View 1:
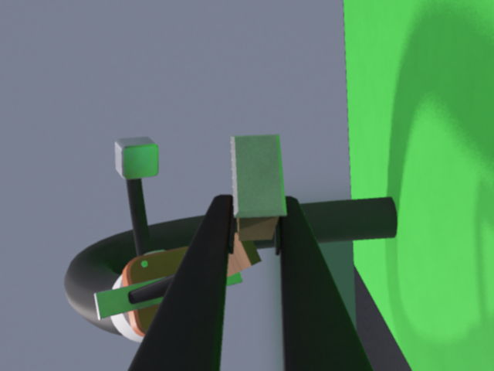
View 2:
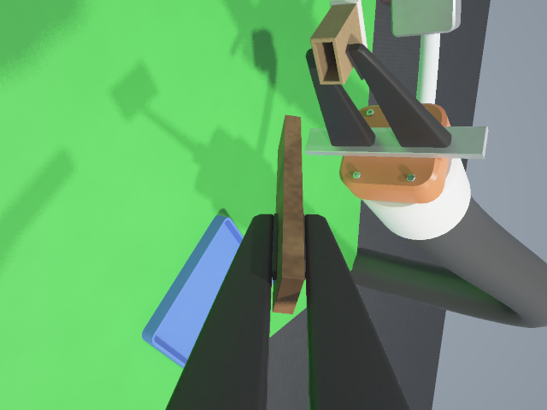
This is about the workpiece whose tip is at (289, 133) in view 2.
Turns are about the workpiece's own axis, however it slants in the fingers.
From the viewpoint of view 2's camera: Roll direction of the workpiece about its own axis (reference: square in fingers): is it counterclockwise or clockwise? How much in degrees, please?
clockwise, 10°

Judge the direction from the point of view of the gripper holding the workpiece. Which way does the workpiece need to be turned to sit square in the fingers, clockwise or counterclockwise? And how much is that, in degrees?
counterclockwise, 10°

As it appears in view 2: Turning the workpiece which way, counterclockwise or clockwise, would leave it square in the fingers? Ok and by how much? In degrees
counterclockwise, 10°
